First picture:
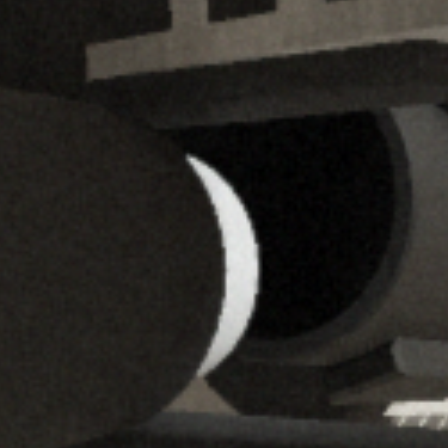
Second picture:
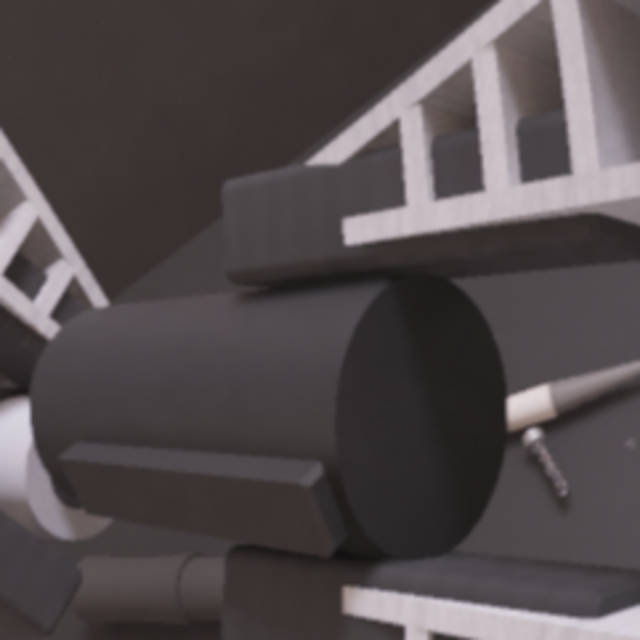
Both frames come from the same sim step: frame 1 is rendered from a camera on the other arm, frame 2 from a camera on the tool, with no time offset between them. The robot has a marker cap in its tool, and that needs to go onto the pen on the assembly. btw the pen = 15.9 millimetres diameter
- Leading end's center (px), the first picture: (270, 198)
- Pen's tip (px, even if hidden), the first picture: (188, 268)
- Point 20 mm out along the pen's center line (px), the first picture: (280, 265)
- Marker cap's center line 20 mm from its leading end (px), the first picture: (365, 225)
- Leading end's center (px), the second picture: (113, 408)
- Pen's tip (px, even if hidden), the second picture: (120, 474)
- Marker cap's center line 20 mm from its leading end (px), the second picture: (246, 412)
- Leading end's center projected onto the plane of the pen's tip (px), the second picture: (106, 408)
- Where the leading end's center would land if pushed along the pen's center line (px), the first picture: (265, 197)

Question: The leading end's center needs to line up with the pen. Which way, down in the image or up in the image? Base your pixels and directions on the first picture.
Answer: Down

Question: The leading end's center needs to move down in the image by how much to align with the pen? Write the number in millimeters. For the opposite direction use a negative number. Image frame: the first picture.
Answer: 4.4

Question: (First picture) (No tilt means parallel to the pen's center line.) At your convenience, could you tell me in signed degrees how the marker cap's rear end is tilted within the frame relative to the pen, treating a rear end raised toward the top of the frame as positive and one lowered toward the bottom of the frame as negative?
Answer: -4°

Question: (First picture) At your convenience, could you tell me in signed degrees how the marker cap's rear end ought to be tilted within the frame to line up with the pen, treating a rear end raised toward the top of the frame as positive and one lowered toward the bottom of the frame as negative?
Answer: +4°

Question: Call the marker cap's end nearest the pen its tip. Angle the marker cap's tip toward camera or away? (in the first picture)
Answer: toward

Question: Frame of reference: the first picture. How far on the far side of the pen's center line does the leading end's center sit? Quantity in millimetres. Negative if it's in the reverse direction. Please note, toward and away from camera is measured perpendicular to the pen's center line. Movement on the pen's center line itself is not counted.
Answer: -5.3

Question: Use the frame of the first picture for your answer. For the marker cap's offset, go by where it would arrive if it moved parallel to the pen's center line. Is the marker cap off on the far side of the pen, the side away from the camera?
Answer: No

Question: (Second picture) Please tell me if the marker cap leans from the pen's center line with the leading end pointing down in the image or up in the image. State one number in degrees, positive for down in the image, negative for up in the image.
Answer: -1
